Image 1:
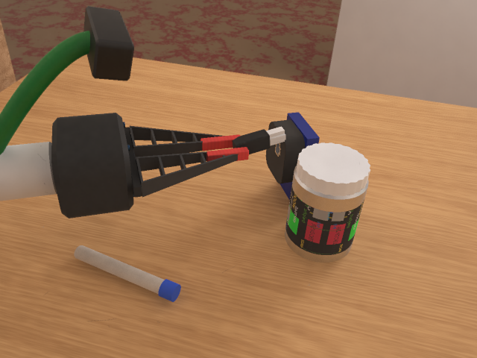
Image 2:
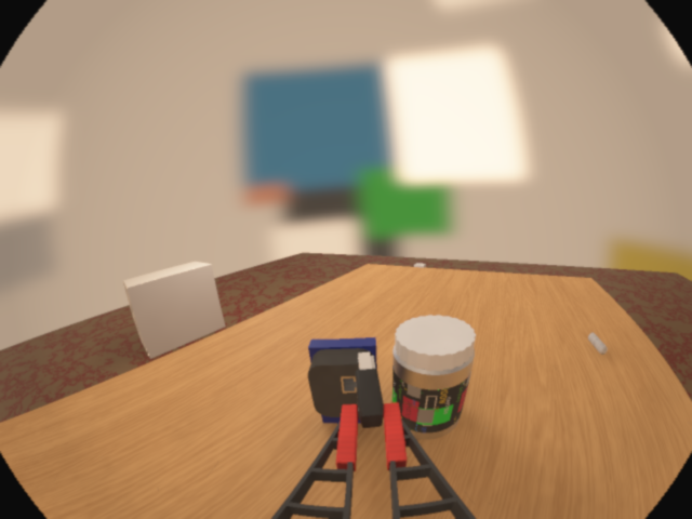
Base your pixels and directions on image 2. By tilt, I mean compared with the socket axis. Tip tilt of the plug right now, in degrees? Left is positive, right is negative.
+5°

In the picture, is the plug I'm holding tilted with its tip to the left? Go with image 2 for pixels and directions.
Yes

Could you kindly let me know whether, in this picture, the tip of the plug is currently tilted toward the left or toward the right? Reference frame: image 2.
The tip is tilted toward the left.

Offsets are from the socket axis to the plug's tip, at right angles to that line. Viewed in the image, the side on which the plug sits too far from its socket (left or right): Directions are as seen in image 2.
Right

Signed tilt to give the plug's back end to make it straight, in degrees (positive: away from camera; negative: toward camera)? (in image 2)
-8°

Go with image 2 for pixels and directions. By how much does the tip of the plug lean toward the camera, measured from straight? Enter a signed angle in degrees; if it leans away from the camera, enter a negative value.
8°

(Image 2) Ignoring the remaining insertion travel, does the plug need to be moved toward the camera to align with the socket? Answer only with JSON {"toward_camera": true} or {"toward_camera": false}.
{"toward_camera": false}

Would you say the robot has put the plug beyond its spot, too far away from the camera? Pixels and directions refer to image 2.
No

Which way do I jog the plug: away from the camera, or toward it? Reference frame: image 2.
away
